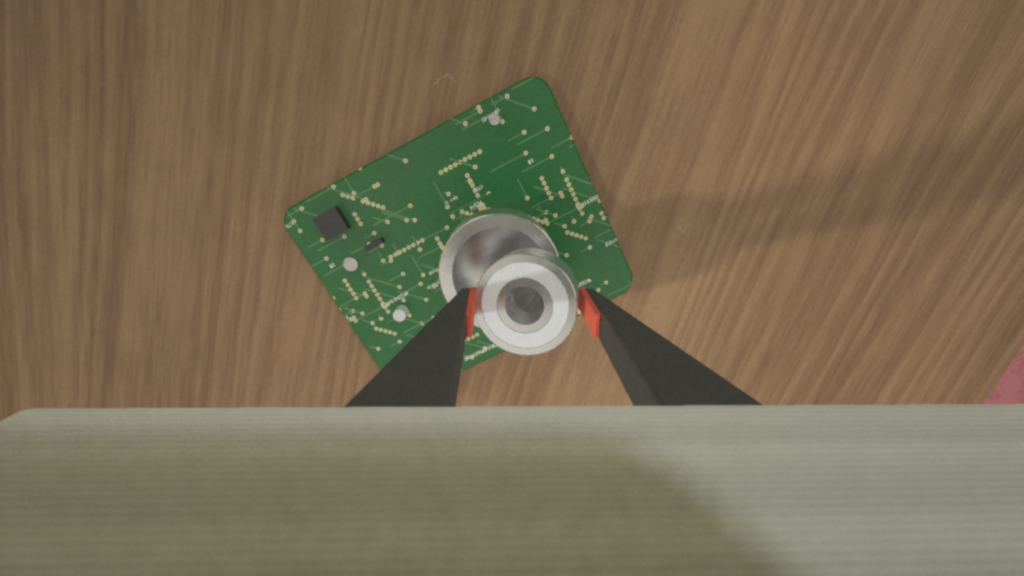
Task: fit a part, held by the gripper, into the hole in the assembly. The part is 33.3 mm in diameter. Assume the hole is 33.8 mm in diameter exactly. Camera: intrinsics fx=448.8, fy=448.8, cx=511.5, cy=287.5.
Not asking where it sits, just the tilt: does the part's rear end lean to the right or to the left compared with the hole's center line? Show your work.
Leading end at (531, 295)
10 mm back along its center line: (526, 302)
If it were straight, that would be at (533, 304)
The difference has a component of 6.1 px to the left
At about 3.05 px/mm, that's 6.1 / 3.05 = 2.0 mm
Its rear end leans asin(2.0 / 10) = 12° that way, so its leading end points to the right
Final answer: left

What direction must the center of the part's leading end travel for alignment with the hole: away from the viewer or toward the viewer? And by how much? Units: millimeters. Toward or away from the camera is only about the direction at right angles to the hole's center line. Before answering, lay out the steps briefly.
Leading end at (531, 295), hole at (500, 274)
Gap along the axis ≈ 3.9 mm
Pushed straight in, it lands at (530, 291)
Its miss has a component of 21.2 px away from the viewer
Scale that way ≈ 2.7 px/mm
Offset = 21.2 / 2.7 = 7.9 mm
Final answer: 7.9 mm toward

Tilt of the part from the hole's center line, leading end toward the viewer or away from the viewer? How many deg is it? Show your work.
Leading end at (531, 295)
10 mm back along its center line: (526, 302)
If it were straight, that would be at (533, 304)
The difference has a component of 3.3 px toward the viewer
At about 2.88 px/mm, that's 3.3 / 2.88 = 1.1 mm
Its rear end leans asin(1.1 / 10) = 6° that way, so its leading end points away from the viewer
Final answer: 6 degrees away

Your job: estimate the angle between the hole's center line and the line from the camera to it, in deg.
16

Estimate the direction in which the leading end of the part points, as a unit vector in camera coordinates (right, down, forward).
[0.18, -0.21, 0.96]

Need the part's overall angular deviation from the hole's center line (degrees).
13

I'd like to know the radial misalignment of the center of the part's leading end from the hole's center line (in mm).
12.5
